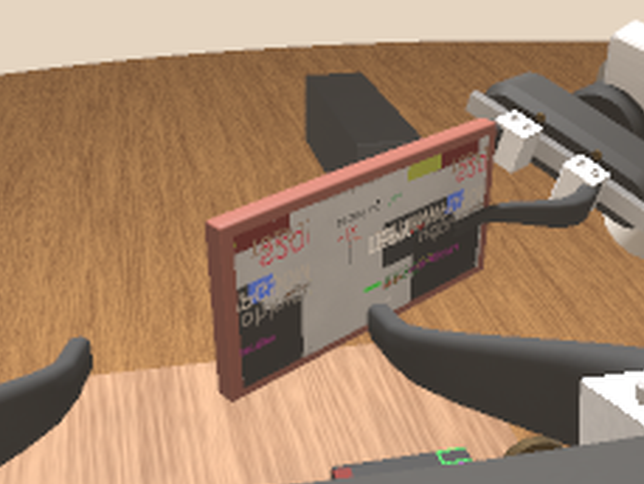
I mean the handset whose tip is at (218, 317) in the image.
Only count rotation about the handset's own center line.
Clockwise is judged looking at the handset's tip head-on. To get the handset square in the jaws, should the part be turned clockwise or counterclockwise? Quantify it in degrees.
Clockwise, 16 deg
